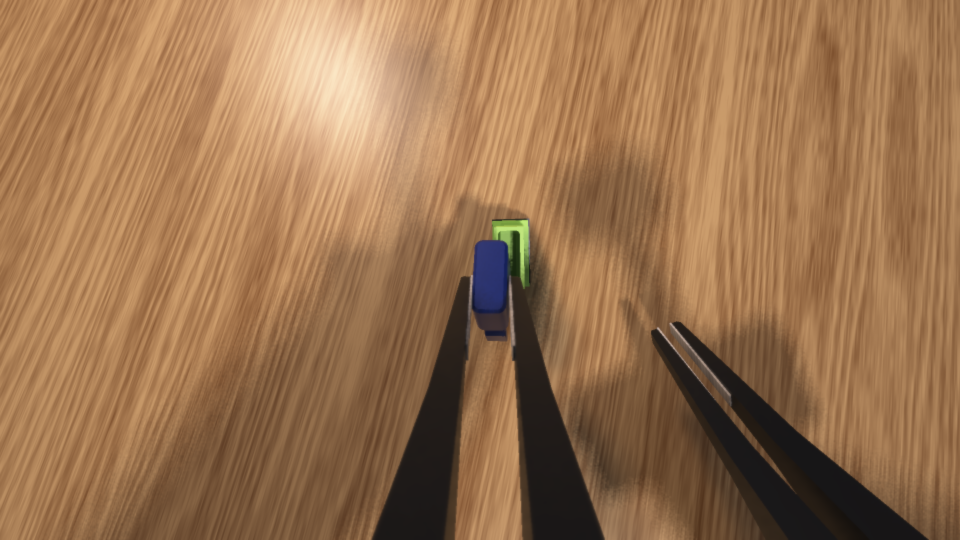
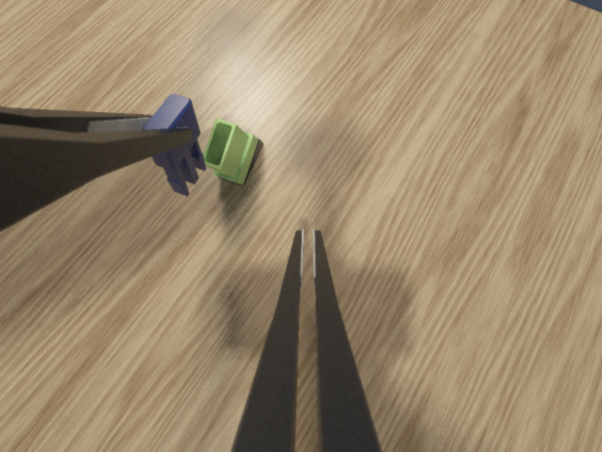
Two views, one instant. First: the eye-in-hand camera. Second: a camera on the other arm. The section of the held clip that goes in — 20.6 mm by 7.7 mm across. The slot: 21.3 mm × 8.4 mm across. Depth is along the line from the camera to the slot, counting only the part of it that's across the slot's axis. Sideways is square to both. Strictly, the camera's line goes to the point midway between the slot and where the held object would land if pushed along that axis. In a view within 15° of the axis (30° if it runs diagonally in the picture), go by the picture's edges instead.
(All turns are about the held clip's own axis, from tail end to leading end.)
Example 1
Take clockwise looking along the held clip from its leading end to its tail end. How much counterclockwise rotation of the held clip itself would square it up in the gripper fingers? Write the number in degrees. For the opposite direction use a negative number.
-2
